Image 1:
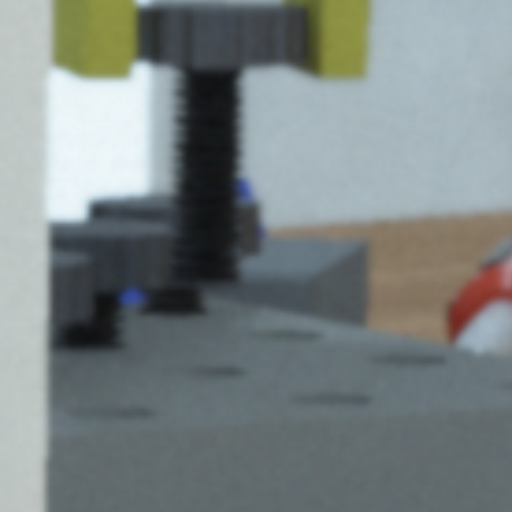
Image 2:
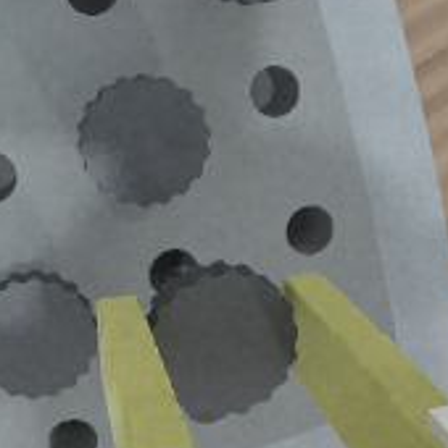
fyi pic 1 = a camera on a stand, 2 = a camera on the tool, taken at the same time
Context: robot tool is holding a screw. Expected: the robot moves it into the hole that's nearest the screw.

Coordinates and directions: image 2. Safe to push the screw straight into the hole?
Yes. It's lined up and straight, so guide it straight in.
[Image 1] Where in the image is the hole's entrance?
(204, 371)
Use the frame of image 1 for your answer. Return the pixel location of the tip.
(205, 285)
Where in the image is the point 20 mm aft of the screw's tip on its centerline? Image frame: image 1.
(207, 122)
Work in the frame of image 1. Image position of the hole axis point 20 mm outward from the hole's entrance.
(206, 209)
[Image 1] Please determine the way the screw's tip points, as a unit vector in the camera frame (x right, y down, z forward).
[-0.01, 0.98, 0.19]
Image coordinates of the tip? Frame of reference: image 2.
(183, 288)
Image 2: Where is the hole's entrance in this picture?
(174, 274)
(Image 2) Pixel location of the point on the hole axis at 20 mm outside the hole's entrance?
(193, 302)
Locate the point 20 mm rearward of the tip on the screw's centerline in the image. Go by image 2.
(205, 319)
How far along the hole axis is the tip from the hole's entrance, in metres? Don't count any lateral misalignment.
0.0107 m
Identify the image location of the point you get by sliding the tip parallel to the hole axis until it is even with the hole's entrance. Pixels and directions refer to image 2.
(174, 274)
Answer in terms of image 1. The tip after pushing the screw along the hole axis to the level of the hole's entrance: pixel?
(203, 371)
